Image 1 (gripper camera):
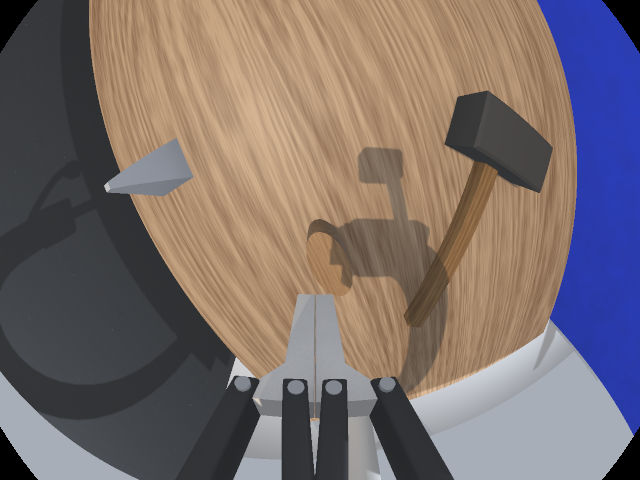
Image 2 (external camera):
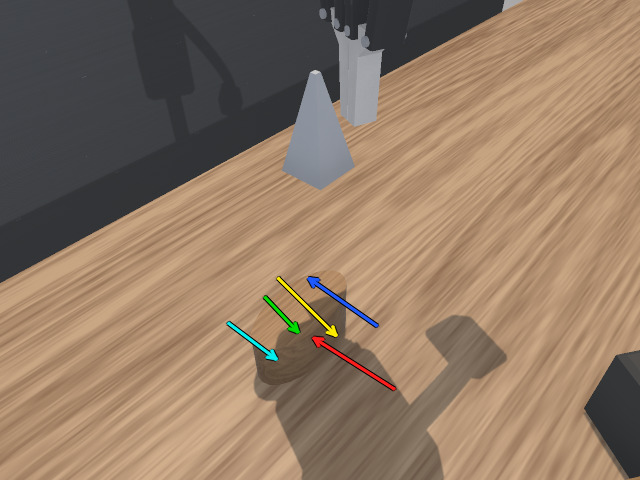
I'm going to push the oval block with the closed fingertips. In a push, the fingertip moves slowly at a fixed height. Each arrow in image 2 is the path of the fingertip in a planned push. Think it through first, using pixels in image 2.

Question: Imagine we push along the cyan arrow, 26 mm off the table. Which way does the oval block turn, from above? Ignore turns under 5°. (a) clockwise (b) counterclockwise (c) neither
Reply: Center of mass: (302, 325)
Path: (228, 323) to (275, 358)
Looking along the push, its line passes 32 mm right of the center of mass.
Pushing on the right turns it counterclockwise.
Answer: b
